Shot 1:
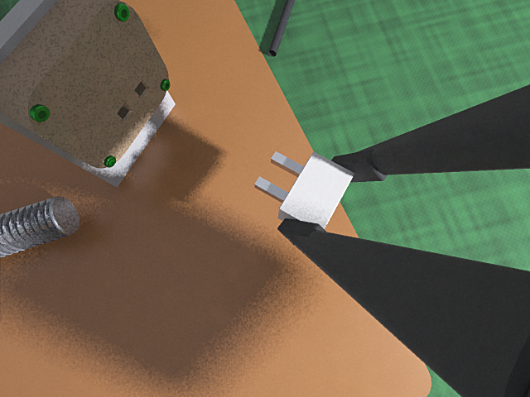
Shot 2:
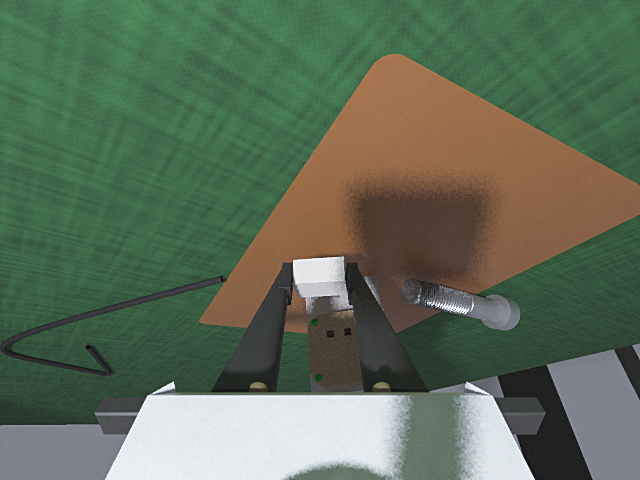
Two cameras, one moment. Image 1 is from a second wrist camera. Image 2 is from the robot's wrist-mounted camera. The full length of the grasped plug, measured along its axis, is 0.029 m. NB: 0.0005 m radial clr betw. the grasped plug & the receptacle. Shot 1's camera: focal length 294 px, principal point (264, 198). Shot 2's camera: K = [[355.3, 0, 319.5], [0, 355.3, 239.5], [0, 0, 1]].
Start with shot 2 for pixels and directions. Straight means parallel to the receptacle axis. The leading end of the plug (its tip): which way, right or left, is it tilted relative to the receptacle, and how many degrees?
Left, 2°
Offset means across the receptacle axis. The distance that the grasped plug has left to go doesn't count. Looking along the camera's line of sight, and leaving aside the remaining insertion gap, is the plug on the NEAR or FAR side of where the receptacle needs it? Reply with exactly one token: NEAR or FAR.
FAR
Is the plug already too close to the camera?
No
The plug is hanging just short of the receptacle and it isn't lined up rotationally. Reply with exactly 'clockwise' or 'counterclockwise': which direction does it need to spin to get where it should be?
counterclockwise
